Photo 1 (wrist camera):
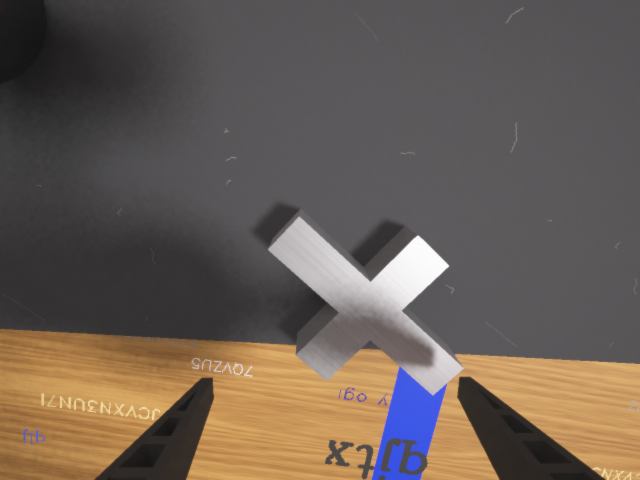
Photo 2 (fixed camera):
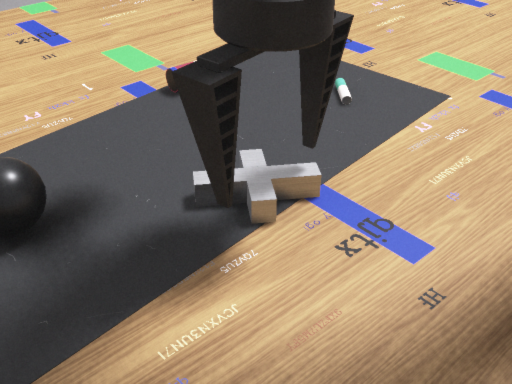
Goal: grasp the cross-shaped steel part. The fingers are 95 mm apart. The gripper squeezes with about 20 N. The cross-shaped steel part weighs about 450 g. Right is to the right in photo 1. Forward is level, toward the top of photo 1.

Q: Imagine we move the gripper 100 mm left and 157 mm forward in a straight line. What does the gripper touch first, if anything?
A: The ball
